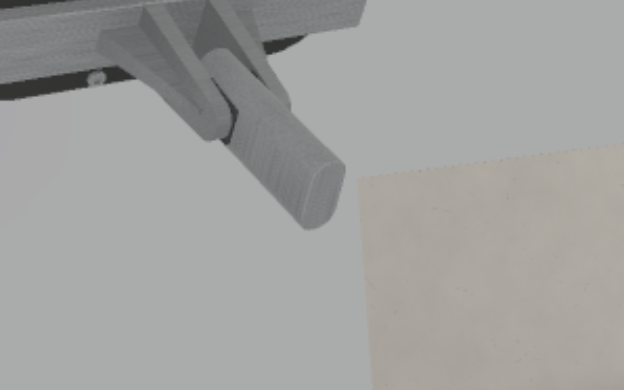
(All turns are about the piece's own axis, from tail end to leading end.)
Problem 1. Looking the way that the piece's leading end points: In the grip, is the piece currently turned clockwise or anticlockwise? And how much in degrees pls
0.0°
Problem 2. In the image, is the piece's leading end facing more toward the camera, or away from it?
toward
